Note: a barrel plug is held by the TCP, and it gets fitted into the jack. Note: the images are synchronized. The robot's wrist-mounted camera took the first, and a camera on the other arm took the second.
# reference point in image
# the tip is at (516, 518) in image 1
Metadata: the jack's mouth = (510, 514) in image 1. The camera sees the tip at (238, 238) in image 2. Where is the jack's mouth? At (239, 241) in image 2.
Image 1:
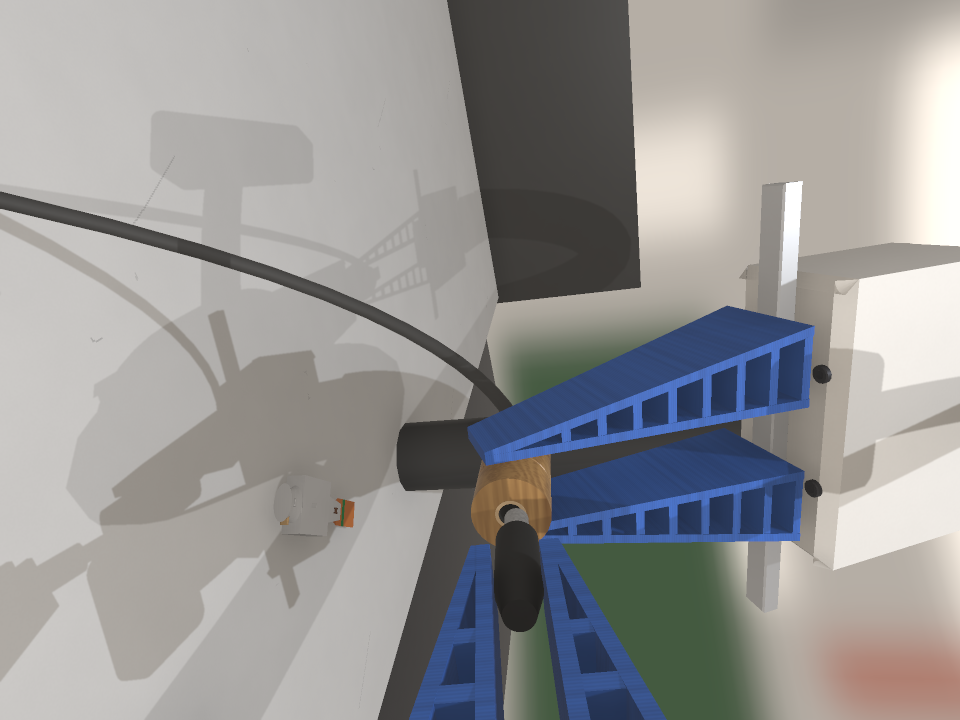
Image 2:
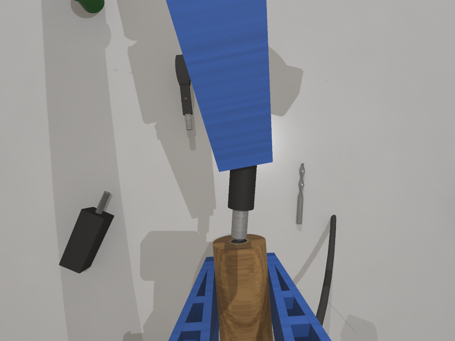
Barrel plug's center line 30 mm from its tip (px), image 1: (518, 592)
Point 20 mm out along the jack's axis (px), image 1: (505, 571)
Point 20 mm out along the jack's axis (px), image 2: (234, 184)
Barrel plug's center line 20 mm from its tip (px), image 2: (242, 181)
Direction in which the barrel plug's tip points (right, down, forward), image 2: [-0.06, 0.99, 0.10]
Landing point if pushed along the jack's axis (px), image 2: (239, 242)
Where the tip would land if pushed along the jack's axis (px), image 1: (516, 514)

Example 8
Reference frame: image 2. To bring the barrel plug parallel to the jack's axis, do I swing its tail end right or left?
Left

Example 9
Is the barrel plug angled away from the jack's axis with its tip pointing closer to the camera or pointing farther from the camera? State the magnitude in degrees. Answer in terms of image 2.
Farther, 4.2°

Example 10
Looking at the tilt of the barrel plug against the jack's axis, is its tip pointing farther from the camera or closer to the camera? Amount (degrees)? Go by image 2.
Farther, 4.2°

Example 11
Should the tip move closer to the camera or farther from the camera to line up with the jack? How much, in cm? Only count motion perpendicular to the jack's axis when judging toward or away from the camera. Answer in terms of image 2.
Farther, 0.1 cm

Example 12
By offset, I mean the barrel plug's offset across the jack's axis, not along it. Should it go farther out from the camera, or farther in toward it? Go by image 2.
Farther out from the camera, 1 mm.
